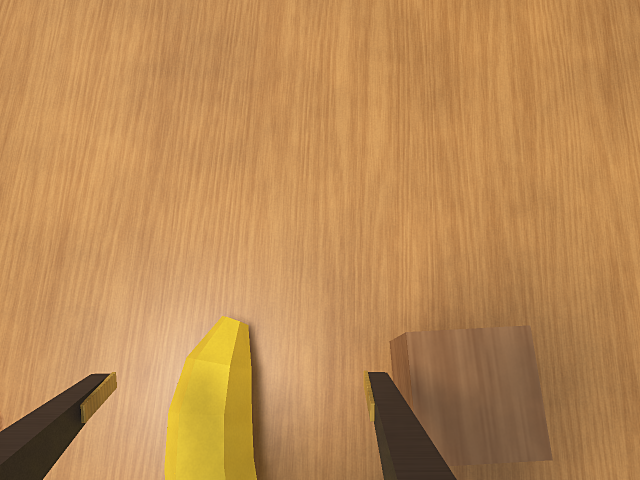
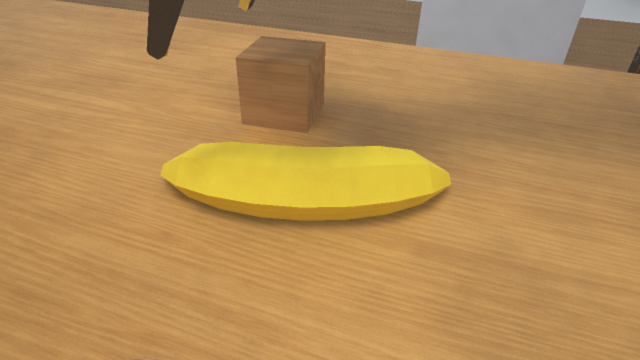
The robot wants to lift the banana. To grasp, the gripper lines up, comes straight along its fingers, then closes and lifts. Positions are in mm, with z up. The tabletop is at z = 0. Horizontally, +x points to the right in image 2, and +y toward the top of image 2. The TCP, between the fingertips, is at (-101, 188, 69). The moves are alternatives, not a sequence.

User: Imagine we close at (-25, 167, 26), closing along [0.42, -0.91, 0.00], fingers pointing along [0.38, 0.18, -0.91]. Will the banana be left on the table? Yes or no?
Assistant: Yes

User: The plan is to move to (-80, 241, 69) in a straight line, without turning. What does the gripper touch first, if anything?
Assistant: Nothing
